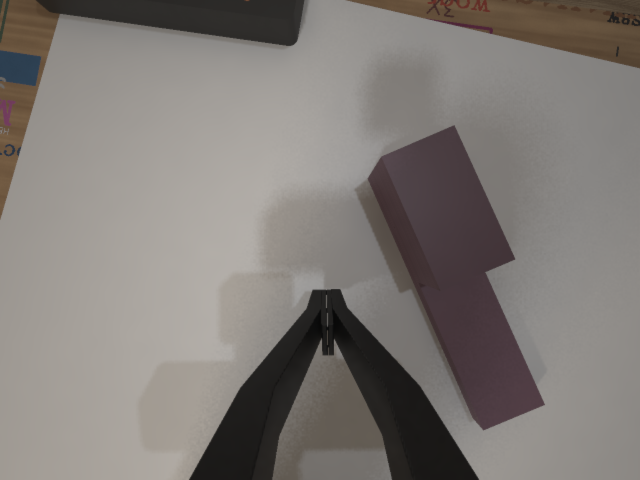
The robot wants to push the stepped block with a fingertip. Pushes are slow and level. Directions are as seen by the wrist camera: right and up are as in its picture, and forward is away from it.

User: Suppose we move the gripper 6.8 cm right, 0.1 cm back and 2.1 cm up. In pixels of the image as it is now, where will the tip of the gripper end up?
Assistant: (449, 265)

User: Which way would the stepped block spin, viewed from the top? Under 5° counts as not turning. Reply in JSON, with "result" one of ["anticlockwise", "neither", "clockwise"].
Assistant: {"result": "anticlockwise"}
